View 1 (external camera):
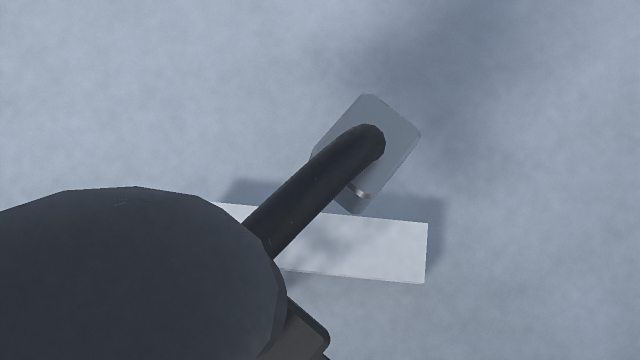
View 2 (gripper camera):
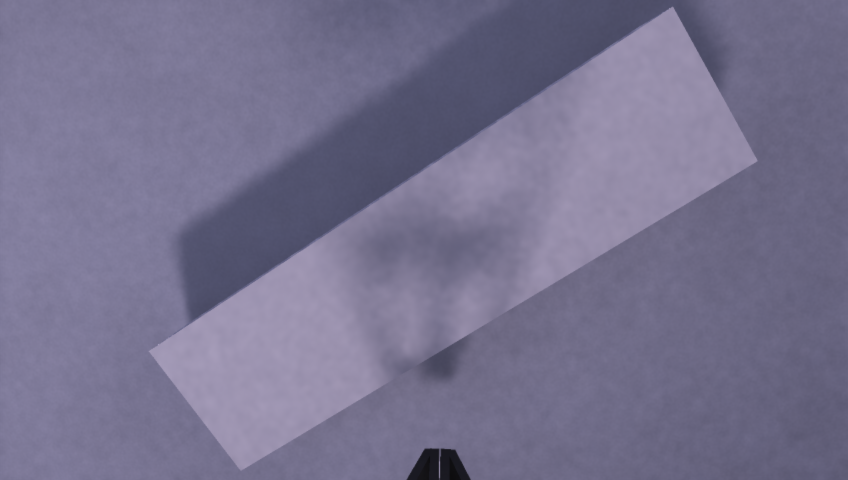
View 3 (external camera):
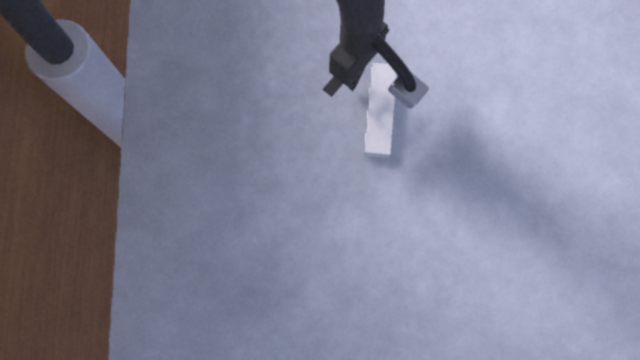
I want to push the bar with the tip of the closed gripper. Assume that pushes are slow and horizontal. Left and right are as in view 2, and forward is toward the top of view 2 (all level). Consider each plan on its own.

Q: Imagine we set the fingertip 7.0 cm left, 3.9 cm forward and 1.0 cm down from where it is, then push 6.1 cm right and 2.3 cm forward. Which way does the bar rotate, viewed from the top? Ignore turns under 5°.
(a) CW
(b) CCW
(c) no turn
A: c

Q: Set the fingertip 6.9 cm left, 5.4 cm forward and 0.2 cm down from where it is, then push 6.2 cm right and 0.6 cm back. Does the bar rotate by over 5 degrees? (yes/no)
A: yes

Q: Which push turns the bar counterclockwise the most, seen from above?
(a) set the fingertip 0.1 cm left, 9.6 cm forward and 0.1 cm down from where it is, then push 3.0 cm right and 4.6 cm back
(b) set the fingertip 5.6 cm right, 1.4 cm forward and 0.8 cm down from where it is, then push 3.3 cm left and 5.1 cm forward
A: (b)

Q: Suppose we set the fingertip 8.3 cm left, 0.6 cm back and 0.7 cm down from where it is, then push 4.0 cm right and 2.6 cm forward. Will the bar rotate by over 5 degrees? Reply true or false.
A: false

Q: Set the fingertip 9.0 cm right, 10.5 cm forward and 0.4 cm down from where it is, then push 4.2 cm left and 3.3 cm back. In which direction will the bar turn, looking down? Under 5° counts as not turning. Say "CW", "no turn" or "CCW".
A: no turn

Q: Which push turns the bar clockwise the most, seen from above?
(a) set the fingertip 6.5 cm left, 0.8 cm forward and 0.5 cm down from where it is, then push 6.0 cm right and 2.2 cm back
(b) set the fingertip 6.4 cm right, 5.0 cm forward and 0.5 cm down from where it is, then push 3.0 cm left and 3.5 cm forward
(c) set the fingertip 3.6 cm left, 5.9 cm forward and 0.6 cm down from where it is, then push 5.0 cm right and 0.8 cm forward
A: (c)

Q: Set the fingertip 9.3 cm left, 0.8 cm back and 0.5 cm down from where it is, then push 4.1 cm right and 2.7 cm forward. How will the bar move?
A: It slides along with almost no turn.

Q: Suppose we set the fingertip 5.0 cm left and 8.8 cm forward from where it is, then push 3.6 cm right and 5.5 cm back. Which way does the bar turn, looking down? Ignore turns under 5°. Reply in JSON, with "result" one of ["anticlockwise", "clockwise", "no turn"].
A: {"result": "anticlockwise"}

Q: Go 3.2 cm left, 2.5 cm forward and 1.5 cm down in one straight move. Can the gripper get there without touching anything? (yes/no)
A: no

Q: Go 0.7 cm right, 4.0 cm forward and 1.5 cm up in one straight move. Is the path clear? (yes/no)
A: yes

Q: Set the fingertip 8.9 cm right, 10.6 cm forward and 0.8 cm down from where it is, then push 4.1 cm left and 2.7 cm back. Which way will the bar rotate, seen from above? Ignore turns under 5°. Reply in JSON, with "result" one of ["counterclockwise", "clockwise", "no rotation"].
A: {"result": "no rotation"}

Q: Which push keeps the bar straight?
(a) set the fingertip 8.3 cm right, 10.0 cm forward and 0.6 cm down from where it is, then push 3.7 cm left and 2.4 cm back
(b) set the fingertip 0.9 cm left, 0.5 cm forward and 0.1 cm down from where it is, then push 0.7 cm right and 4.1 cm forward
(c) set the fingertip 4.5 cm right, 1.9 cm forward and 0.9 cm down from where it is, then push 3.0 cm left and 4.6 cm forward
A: (a)

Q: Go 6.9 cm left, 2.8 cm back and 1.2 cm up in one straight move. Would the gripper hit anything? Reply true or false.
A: false

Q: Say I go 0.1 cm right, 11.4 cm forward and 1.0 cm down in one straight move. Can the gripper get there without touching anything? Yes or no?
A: No
